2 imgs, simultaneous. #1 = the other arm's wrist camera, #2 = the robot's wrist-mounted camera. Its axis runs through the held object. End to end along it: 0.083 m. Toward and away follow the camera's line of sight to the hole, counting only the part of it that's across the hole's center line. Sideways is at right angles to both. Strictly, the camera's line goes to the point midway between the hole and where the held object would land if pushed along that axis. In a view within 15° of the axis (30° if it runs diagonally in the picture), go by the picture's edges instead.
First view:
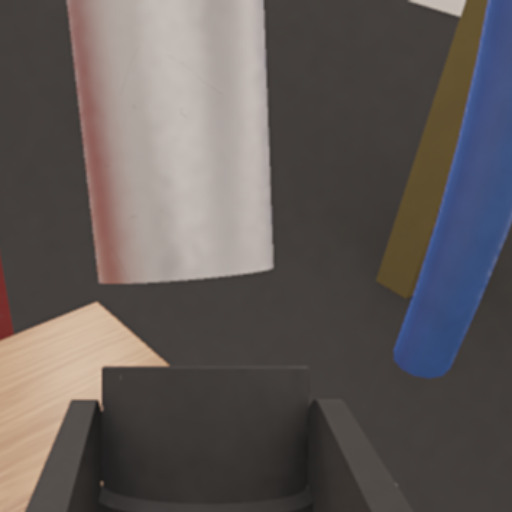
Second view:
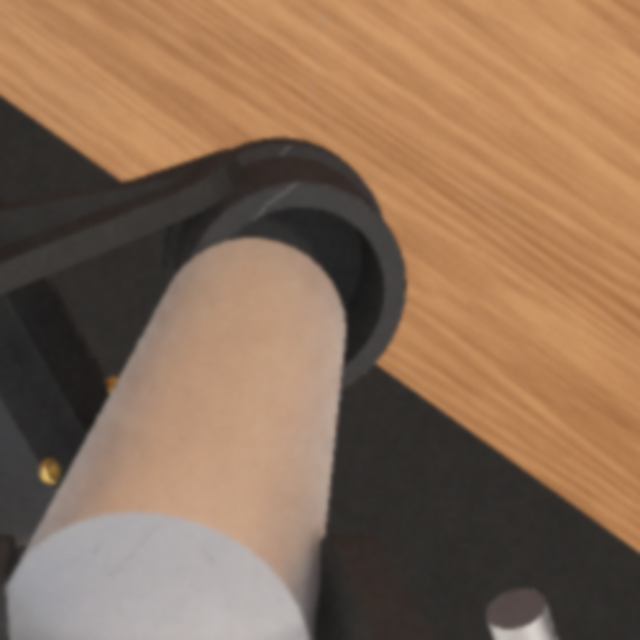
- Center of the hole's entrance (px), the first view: [204, 365]
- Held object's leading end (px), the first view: [185, 274]
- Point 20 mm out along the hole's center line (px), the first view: [205, 248]
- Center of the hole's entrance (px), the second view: [293, 299]
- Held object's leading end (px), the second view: [250, 332]
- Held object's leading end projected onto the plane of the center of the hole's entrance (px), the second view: [240, 302]
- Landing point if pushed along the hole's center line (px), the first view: [185, 365]
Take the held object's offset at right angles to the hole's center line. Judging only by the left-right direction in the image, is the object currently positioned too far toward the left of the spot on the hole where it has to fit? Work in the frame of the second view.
Yes
